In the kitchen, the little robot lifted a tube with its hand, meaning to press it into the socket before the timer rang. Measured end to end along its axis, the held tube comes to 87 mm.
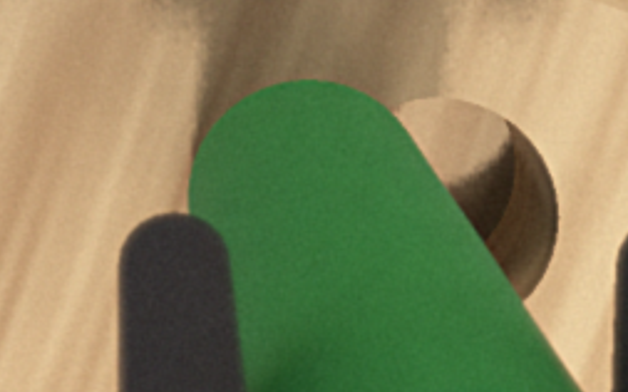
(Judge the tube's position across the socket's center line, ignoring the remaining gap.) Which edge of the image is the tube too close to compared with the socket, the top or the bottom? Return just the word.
top
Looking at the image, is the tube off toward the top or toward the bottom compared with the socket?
It's off toward the top of the image.
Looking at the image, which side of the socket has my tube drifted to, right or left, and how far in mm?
Left, 8.9 mm
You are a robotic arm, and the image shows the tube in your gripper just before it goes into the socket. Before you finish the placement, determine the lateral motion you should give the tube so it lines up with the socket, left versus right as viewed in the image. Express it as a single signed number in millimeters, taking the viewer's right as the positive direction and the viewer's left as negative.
+8.9 mm
